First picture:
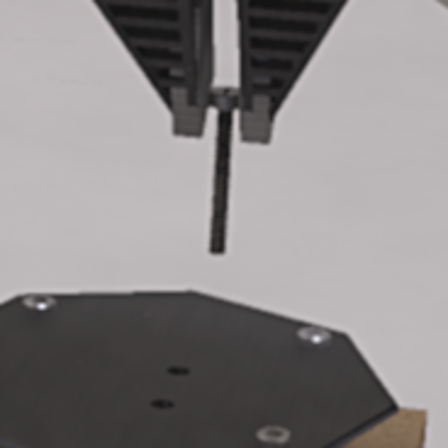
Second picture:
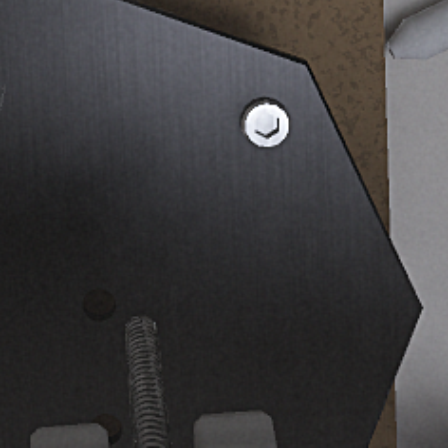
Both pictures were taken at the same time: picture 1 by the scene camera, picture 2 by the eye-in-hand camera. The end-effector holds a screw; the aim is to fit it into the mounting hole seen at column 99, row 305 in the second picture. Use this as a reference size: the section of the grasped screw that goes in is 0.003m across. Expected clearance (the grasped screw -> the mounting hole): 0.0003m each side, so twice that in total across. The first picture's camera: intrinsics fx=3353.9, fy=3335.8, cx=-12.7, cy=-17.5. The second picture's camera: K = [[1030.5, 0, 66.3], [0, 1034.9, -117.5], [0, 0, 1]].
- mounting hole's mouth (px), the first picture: [178, 371]
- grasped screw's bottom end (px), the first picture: [217, 252]
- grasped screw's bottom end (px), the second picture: [141, 329]
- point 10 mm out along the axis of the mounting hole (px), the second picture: [99, 354]
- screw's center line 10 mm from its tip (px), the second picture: [146, 392]
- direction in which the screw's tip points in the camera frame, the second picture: [0.02, -0.08, 1.00]
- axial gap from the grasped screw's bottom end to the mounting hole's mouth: 18.2 mm
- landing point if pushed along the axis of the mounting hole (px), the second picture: [132, 244]
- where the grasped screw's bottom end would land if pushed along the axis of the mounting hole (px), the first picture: [210, 359]
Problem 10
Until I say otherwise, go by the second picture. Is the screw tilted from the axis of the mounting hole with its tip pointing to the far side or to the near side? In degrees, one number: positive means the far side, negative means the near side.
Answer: 0.0
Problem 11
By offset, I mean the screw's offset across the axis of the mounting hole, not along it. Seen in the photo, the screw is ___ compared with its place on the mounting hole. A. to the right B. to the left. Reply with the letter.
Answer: A
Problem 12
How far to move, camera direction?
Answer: 6.7 mm away from the camera.
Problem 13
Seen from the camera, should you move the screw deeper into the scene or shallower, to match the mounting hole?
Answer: Deeper
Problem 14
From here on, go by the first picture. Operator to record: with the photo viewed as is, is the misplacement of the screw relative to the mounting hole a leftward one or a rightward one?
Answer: Rightward
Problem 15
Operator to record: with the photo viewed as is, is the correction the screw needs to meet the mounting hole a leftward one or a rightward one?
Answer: Leftward
